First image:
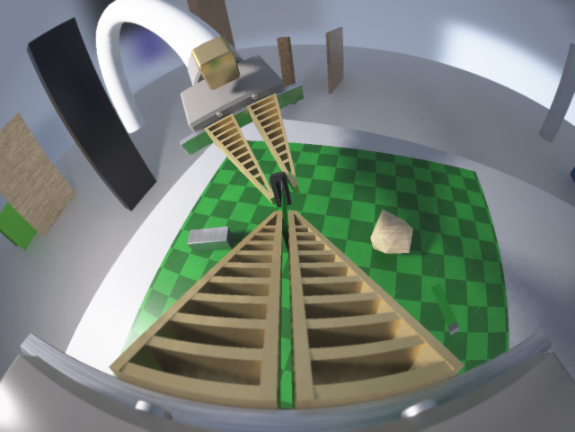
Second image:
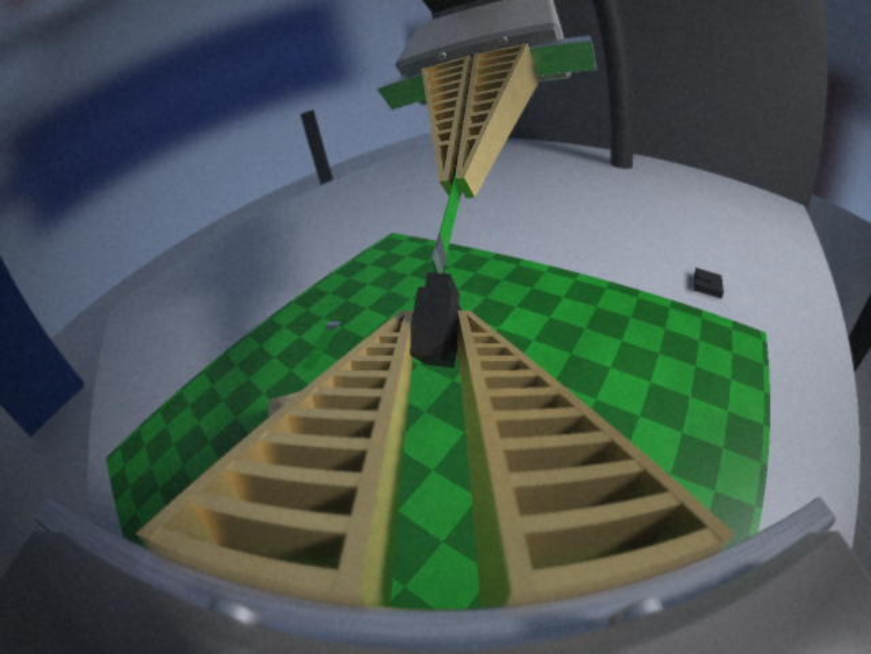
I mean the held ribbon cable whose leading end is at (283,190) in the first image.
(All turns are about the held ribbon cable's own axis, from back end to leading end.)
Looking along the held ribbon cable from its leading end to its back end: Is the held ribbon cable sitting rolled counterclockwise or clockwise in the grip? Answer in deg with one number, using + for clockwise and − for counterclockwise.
13

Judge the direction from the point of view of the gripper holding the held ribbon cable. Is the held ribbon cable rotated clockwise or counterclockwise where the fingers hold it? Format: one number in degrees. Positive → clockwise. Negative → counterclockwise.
-13

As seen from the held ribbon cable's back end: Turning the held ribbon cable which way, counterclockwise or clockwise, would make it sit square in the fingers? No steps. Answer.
Clockwise
